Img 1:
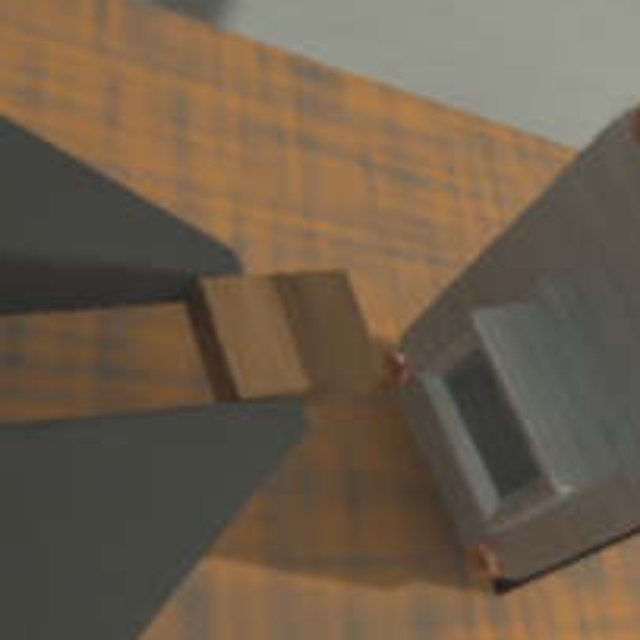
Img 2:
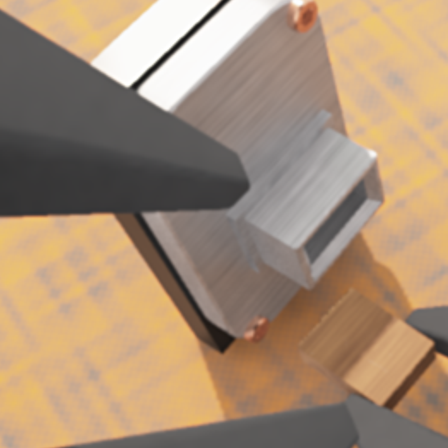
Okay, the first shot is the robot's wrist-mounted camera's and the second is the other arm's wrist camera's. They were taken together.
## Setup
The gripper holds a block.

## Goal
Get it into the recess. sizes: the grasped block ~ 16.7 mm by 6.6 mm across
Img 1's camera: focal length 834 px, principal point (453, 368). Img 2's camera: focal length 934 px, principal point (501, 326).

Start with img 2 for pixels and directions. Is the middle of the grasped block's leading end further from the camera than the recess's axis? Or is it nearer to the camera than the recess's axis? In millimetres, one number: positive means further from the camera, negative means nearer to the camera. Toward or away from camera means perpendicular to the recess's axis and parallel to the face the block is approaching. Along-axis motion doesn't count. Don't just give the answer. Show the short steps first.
Img 2: leading end at (326, 323), recess at (344, 223)
Img 1: leading end at (356, 332), recess at (479, 426)
Let g be the gap along the axis, d the offset away from img 2's camera, and s the offset downward in img 2
s ≈ 19.5 mm
In img 2 it looks 6.9 mm out along the axis: 0.9 g + 0.43 d - 0.02 s = 6.9
In img 1 it looks -17.6 mm across the axis (down is positive): 0.54 d - 0.84 s = -17.6
Solving: g = 9.2 mm, d = -2.3 mm
Final answer: -2.3
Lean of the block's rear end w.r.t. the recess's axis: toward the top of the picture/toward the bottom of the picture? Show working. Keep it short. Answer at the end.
Leading end at (326, 323)
20 mm back along its center line: (403, 376)
If it were straight, that would be at (406, 373)
The difference has a component of 4.7 px toward the bottom of the picture
At about 5.07 px/mm, that's 4.7 / 5.07 = 0.9 mm
Its rear end leans asin(0.9 / 20) = 3° that way, so its leading end points toward the top of the picture
Final answer: down
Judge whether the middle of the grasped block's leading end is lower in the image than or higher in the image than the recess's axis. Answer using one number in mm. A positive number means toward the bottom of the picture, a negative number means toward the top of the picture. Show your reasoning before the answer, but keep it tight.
Leading end at (326, 323), recess at (344, 223)
Gap along the axis ≈ 9.2 mm
Pushed straight in, it lands at (290, 301)
Its miss has a component of 94.3 px toward the bottom of the picture
Scale that way ≈ 4.83 px/mm
Offset = 94.3 / 4.83 = 19.5 mm
Final answer: 19.5
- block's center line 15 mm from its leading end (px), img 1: (259, 343)
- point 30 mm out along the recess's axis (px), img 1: (290, 483)
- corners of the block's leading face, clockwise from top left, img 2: (350, 286), (355, 302), (302, 360), (295, 346)
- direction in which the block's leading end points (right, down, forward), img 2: [-0.81, -0.53, 0.26]
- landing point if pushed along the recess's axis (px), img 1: (407, 322)
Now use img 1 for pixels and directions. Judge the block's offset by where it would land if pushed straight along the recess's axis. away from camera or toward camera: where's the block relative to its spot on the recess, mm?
away from camera, 10.4 mm
